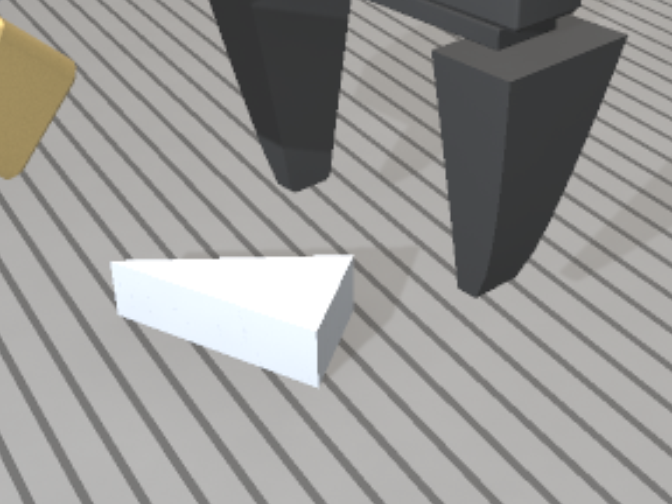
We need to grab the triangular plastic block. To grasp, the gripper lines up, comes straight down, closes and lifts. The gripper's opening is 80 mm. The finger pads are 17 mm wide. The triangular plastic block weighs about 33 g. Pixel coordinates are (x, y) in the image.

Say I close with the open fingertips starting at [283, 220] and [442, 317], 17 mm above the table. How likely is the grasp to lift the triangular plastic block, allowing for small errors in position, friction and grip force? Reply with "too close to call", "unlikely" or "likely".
too close to call
